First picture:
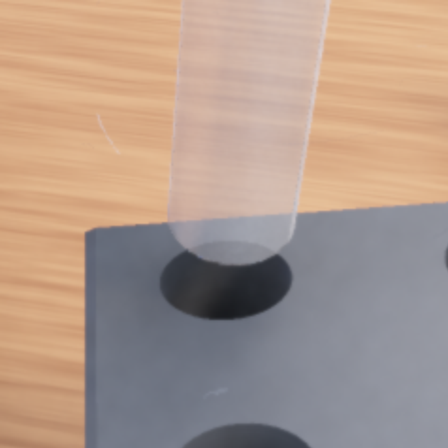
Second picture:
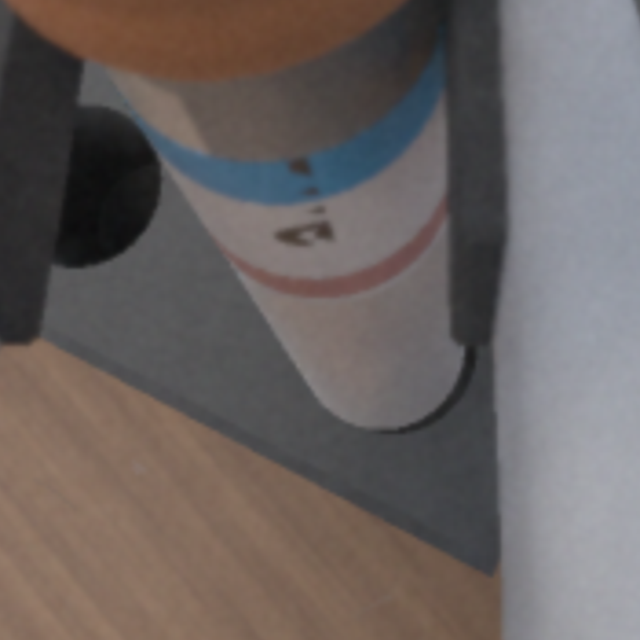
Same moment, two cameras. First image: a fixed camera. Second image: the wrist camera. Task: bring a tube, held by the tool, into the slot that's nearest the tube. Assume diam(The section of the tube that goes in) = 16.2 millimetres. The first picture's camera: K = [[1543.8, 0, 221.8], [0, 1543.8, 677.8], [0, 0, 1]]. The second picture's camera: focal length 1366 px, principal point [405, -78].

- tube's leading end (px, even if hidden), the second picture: [383, 343]
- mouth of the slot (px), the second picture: [393, 344]
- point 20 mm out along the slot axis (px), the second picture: [391, 343]
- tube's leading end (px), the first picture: [230, 225]
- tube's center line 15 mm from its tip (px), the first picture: [241, 126]
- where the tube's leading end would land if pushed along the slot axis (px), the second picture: [384, 344]
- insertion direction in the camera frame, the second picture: [0.00, 0.30, 0.95]
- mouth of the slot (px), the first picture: [225, 279]

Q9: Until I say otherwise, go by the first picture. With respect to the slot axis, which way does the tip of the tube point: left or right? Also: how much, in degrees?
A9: 7.3 degrees left

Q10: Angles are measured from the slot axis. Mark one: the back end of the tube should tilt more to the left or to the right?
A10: left
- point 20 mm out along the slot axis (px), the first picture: [218, 140]

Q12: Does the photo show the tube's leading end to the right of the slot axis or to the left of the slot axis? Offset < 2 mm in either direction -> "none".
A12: none

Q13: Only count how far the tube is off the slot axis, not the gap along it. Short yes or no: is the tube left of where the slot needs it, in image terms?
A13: No
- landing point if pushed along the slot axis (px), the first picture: [232, 277]
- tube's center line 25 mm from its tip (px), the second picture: [363, 283]
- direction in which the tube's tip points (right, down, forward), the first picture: [-0.08, 0.53, 0.84]

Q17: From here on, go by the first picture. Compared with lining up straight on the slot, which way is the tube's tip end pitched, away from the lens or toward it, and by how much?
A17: Away from the lens, 8.0°
